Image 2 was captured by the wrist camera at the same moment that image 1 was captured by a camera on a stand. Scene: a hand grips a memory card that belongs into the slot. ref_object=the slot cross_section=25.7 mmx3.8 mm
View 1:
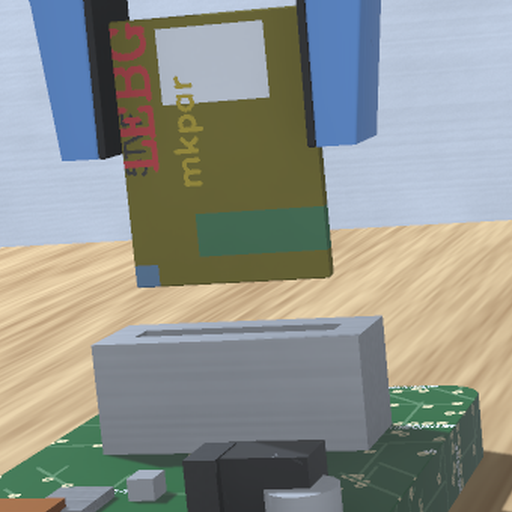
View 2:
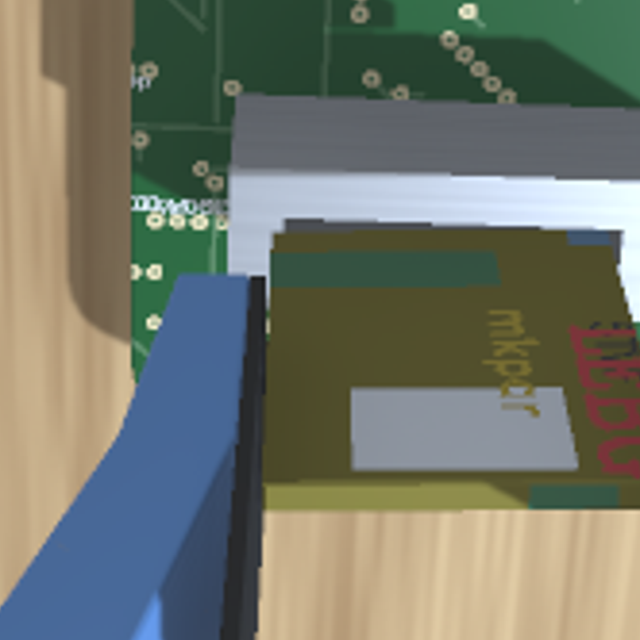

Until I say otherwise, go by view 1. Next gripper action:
Twist the memory card 2.7 degrees clockwise, as seen from its rear end. Move the memory card 4 mm away from the camera. Then slide it straight in.
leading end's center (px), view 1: (234, 281)
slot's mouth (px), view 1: (237, 330)
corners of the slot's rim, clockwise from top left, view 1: (134, 337), (146, 330), (342, 323), (334, 329)
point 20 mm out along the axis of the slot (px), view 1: (221, 168)
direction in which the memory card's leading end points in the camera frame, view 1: [0.09, 0.99, 0.14]
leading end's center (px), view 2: (438, 241)
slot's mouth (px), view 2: (452, 246)
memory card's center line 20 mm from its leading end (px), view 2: (456, 388)
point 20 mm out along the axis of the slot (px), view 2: (470, 384)
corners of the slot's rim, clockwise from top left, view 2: (282, 217), (623, 230), (618, 274), (281, 262)
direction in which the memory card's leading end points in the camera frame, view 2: [-0.02, -0.43, 0.90]
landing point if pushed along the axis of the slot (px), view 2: (433, 200)
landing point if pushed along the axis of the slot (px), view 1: (240, 336)
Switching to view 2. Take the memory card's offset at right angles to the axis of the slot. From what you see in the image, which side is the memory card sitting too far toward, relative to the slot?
The left
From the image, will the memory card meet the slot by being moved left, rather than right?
No
